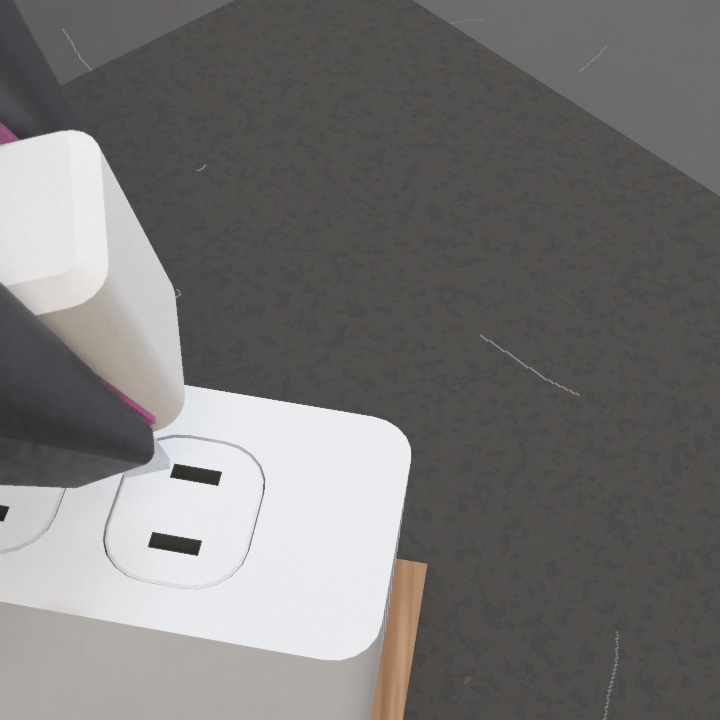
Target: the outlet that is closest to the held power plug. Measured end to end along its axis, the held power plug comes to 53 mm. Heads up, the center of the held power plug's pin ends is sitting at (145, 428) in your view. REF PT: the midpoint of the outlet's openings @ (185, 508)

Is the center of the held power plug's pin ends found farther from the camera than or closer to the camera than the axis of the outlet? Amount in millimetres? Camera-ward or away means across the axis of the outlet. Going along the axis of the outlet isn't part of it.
Farther, 1.5 mm

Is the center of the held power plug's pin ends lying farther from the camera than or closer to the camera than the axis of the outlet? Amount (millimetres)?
Farther, 1.5 mm

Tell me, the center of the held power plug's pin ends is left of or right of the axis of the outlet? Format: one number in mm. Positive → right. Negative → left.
-4.8

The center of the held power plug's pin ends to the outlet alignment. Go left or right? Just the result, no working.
Right

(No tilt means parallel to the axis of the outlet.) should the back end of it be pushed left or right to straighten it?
right

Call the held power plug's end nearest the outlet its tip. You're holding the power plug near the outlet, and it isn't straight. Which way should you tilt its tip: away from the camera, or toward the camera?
toward

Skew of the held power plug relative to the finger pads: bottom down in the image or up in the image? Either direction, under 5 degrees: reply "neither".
neither

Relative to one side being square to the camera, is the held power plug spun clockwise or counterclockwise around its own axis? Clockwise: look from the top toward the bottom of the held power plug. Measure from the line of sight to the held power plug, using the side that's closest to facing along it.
Clockwise

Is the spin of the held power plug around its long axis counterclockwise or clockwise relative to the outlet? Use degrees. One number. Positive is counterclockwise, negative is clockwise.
18

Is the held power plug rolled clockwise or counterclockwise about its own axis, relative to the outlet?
Counterclockwise

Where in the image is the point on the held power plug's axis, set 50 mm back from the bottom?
(9, 229)

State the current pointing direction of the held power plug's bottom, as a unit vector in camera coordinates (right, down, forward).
[0.15, 0.47, 0.87]

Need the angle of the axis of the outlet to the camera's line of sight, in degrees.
34 degrees

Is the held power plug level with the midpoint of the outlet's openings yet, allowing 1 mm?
No

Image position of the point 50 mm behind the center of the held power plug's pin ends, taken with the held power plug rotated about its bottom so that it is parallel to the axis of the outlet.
(118, 153)

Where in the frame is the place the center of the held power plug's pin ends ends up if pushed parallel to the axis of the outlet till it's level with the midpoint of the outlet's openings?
(152, 503)

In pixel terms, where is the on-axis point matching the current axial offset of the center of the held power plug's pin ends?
(180, 434)
